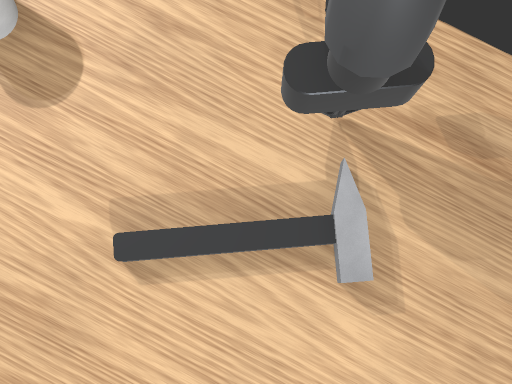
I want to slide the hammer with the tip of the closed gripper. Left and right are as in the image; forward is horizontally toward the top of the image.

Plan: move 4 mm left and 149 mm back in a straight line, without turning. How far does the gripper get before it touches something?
About 43 mm
